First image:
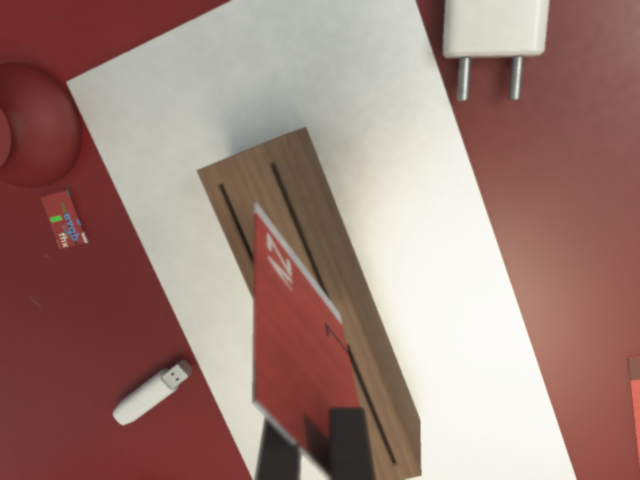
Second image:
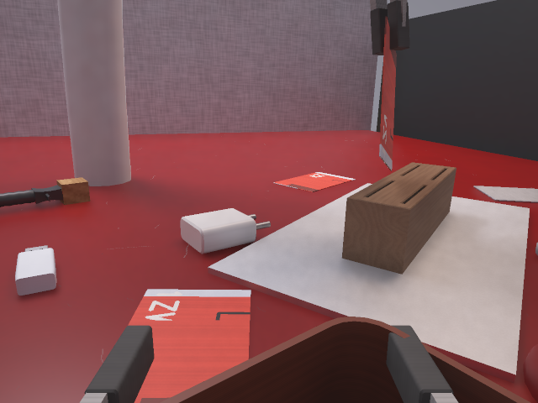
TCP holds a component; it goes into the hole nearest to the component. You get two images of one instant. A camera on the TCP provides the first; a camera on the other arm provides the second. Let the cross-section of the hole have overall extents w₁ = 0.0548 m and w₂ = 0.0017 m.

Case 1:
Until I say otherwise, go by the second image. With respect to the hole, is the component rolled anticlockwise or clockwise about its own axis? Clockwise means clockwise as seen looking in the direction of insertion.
anticlockwise
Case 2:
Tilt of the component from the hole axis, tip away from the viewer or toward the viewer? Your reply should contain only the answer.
toward
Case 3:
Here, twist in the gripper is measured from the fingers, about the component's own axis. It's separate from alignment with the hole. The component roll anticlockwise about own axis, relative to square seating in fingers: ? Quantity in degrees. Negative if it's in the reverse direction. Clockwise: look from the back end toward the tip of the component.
31
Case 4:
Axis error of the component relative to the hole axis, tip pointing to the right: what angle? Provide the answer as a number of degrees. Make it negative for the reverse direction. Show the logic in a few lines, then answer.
Tip at [386, 164]
50 mm back along its center line: [389, 89]
If it were straight, that would be at [394, 84]
The difference has a component of 5.0 px to the left
At about 1.63 px/mm, that's 5.0 / 1.63 = 3.1 mm
Its back end leans asin(3.1 / 50) = 4° that way, so its tip points to the right
Final answer: 4
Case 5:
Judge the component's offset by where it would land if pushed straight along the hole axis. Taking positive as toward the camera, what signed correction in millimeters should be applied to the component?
+6.4 mm
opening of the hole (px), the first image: [300, 233]
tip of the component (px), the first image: [299, 261]
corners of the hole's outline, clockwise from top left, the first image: [270, 166], [274, 165], [328, 297], [324, 299]
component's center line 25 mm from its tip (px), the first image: [305, 304]
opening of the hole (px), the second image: [381, 187]
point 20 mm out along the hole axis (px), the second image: [384, 157]
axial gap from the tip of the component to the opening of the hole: 14.4 mm
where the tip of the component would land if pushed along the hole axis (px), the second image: [383, 185]
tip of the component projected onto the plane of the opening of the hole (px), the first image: [307, 249]
